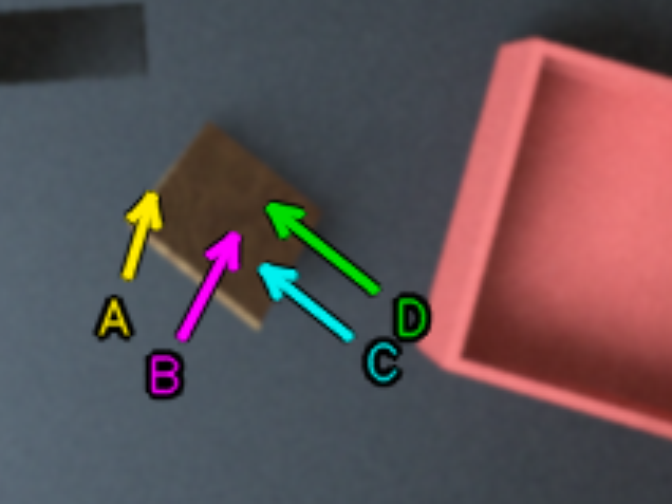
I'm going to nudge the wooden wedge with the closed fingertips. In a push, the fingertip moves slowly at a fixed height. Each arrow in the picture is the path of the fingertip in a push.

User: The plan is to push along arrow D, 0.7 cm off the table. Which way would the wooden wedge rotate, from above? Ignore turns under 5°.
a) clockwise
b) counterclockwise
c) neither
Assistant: b
